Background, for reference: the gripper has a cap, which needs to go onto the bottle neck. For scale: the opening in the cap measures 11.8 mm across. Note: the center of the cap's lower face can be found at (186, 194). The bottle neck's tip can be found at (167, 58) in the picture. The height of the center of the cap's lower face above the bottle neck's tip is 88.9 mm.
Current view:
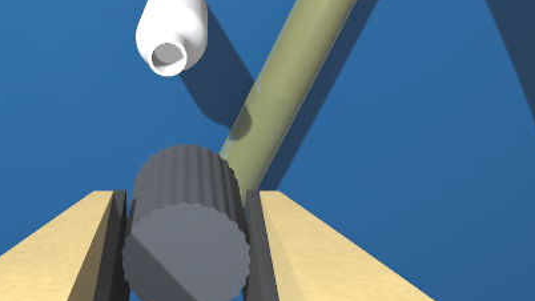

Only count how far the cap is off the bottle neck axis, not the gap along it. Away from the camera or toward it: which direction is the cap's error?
Toward the camera.
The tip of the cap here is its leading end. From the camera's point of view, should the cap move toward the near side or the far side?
Toward the far side.
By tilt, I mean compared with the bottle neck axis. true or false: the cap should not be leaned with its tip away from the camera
true
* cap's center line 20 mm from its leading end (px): (186, 249)
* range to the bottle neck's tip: 20.3 cm
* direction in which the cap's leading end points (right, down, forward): [0.00, -0.38, 0.92]
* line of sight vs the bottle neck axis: 16°
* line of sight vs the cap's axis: 22°
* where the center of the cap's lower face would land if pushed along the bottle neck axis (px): (195, 49)
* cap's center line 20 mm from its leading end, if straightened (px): (182, 258)
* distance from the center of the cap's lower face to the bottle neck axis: 8.1 mm
